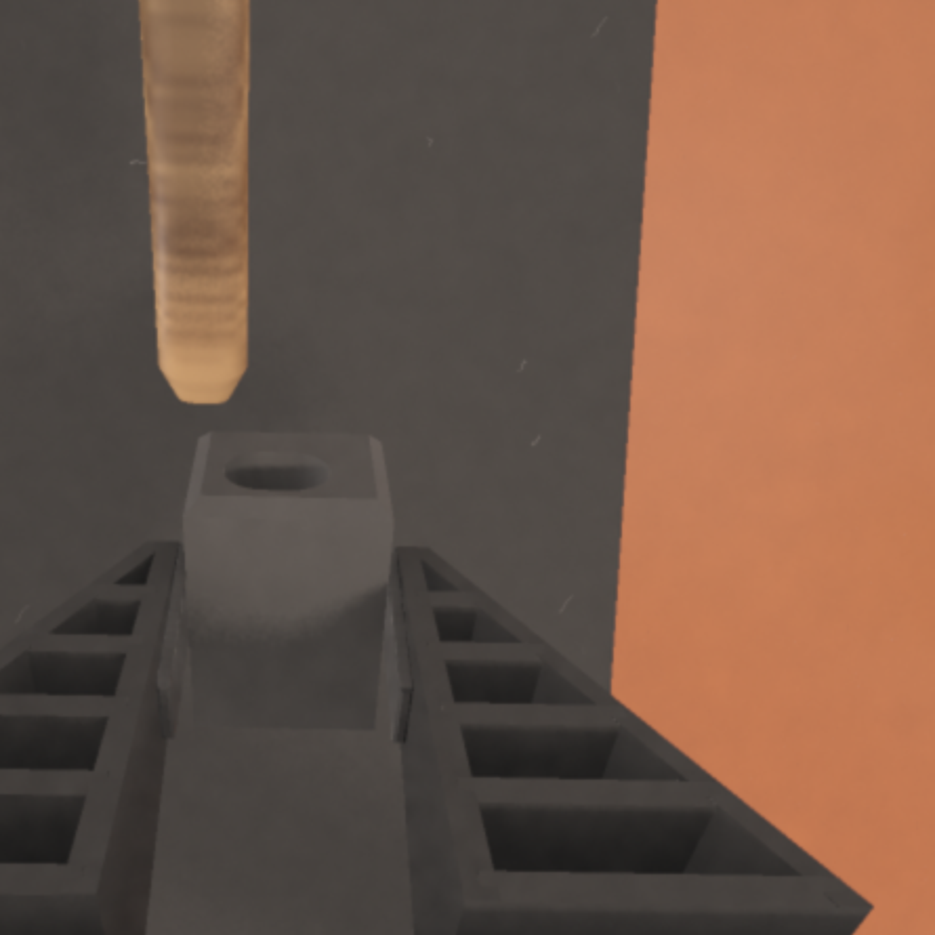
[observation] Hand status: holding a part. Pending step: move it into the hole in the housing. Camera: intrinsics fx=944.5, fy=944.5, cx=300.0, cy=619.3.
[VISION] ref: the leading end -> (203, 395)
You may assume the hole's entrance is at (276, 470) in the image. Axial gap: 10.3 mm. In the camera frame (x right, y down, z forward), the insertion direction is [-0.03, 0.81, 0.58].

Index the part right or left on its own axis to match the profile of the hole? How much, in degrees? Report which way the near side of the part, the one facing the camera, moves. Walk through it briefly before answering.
Across its leading end, its midline runs from (178, 394) to (229, 396)
Matched to the hole, that would run from (178, 394) to (229, 396)
So it's rolled about 0°
Final answer: 0°
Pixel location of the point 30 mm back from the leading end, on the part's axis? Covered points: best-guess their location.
(197, 126)
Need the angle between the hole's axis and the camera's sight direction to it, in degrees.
63°
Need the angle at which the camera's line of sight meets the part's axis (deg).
66°
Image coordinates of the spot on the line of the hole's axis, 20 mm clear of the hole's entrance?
(278, 317)
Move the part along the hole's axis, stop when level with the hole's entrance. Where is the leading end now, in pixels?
(206, 470)
